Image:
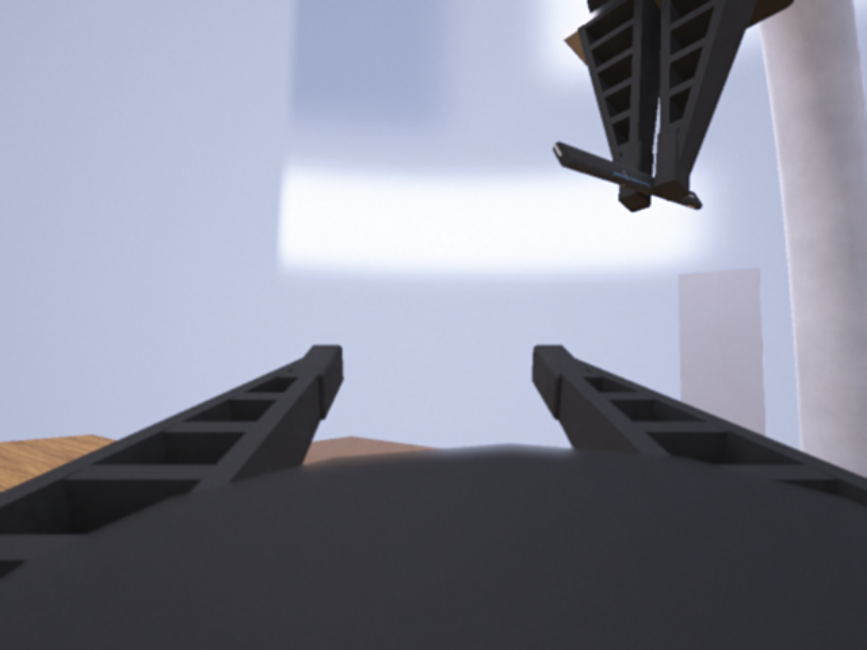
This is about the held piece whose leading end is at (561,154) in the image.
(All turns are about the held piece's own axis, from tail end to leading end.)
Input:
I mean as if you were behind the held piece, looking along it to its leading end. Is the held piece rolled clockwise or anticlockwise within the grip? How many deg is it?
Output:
22 degrees clockwise
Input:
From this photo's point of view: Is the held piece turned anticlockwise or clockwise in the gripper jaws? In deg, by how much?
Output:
22 degrees anticlockwise
